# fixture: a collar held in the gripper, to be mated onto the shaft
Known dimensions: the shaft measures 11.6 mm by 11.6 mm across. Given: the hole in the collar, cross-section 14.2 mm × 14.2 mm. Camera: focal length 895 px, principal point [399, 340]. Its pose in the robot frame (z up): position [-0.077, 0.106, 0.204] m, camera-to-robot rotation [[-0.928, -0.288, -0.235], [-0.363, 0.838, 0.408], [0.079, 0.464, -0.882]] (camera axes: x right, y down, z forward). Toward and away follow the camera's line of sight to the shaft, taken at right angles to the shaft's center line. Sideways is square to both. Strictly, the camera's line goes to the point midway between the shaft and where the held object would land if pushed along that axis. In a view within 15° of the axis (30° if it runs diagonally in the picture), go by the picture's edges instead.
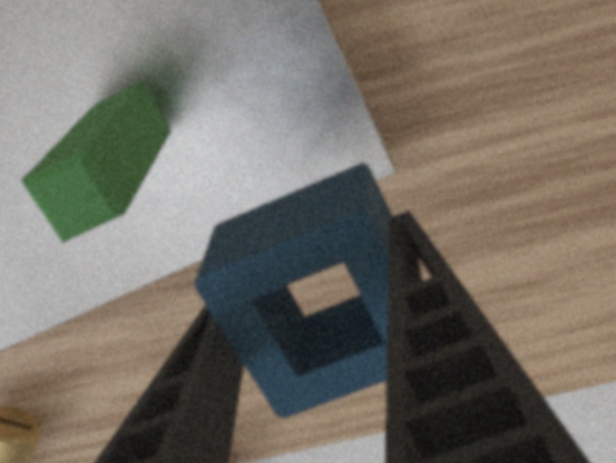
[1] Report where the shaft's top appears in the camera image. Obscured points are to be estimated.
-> [71, 200]
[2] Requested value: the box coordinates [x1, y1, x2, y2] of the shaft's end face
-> [29, 162, 112, 236]
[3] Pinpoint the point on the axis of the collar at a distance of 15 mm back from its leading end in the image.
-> [320, 313]
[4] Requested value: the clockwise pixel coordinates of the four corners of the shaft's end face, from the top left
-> [29, 186], [80, 162], [112, 213], [62, 236]
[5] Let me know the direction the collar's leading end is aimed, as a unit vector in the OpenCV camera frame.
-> [-0.02, -0.54, 0.84]
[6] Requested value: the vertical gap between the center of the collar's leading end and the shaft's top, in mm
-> 8 mm
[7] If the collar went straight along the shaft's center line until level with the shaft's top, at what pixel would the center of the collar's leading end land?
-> [325, 245]
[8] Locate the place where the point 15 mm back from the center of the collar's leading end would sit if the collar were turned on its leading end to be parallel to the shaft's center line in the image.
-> [325, 305]
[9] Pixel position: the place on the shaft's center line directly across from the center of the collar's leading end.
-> [58, 217]
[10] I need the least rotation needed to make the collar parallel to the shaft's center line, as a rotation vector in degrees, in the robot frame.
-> [6, -1, 0]
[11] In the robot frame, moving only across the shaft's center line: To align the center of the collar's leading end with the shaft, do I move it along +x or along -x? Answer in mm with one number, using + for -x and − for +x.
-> -40
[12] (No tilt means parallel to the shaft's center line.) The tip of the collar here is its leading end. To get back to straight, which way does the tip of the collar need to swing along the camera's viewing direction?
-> Away from the camera
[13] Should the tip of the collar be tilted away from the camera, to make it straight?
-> Yes
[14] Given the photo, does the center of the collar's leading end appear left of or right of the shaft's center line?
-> right
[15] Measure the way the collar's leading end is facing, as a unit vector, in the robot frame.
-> [-0.02, -0.10, -1.00]
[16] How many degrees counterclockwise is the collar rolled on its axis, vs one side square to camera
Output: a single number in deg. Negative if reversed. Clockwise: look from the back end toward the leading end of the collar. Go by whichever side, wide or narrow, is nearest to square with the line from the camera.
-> 31
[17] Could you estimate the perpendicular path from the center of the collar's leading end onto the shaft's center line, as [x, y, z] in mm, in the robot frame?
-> [39.9, 6.1, 0.0]
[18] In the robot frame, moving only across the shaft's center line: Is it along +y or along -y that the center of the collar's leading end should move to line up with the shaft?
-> +y
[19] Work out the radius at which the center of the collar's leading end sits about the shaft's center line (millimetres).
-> 40 mm
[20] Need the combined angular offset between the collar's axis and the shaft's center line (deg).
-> 6°
